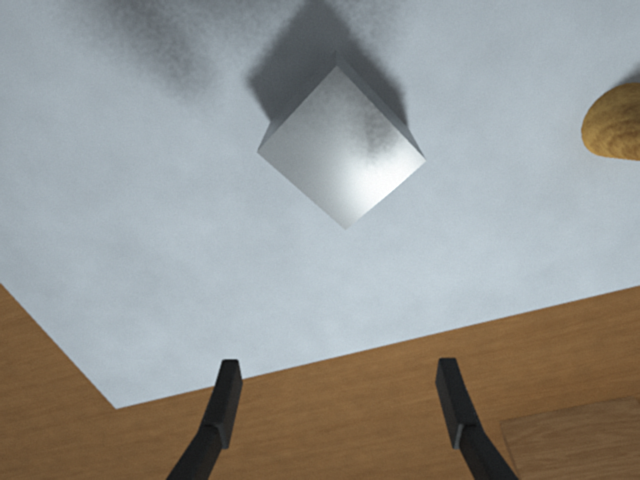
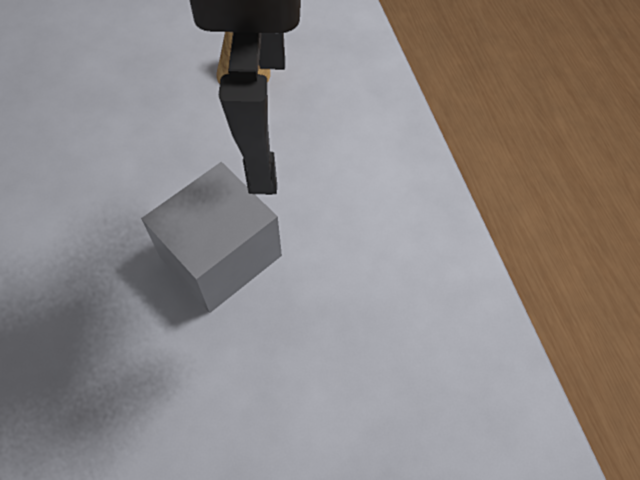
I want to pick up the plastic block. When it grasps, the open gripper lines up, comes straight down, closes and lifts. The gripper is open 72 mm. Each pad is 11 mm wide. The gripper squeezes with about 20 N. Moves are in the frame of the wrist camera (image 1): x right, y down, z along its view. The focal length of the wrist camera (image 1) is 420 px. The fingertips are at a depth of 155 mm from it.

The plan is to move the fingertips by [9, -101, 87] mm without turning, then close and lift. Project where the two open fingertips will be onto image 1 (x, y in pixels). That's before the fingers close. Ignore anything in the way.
[284, 150] and [409, 147]

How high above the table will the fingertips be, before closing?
34 mm

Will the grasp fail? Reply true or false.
true
